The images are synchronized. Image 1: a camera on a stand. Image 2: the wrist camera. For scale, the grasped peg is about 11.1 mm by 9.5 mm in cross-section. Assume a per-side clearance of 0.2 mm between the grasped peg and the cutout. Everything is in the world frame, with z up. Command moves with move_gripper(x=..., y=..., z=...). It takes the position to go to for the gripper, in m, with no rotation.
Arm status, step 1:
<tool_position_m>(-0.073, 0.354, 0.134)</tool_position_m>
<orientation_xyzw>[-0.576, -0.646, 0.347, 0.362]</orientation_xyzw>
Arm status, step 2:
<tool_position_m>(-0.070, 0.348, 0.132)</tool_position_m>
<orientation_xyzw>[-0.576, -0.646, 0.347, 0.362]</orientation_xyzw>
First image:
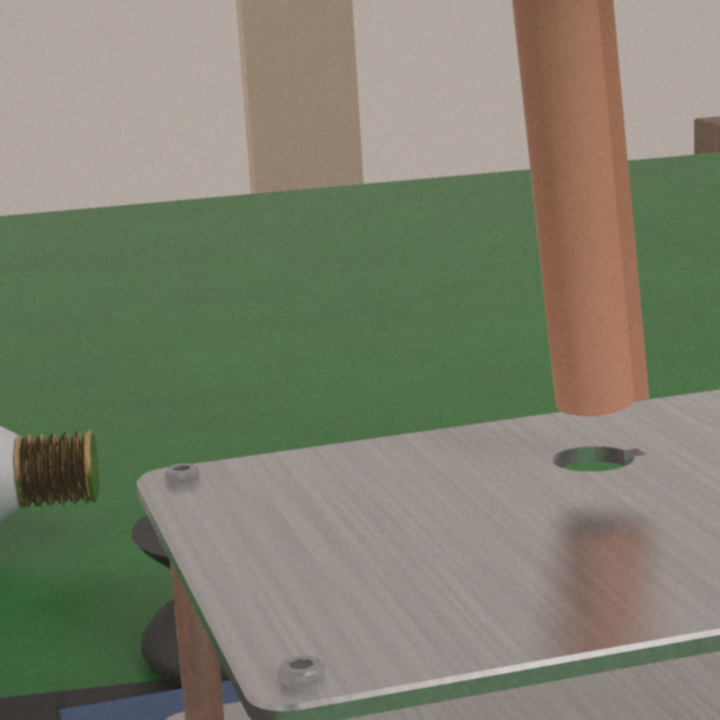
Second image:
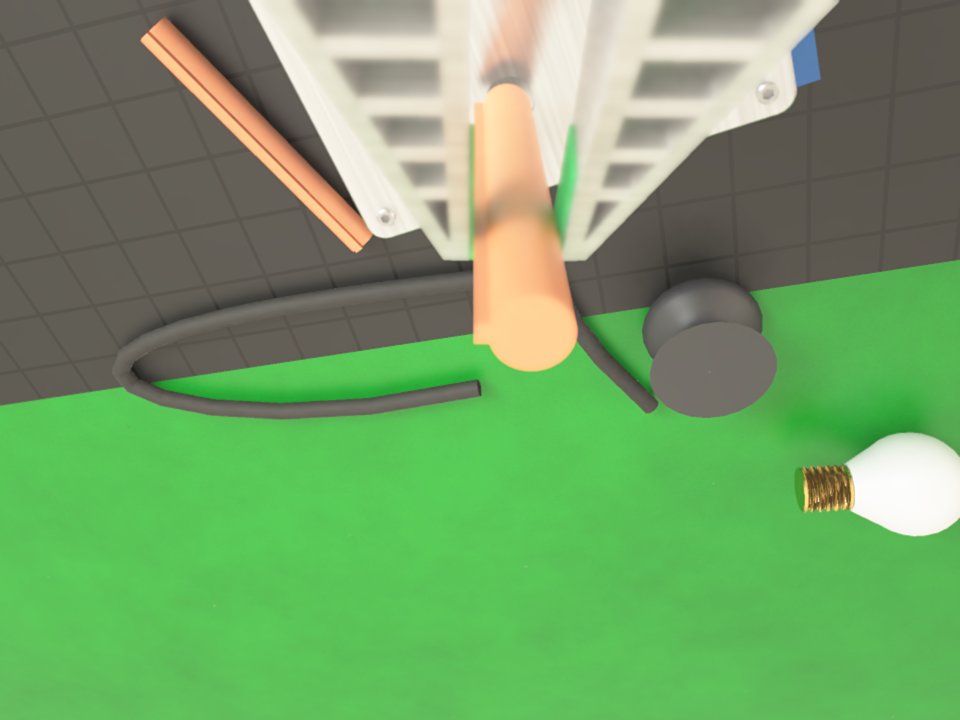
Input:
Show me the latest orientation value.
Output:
[-0.576, -0.646, 0.347, 0.362]
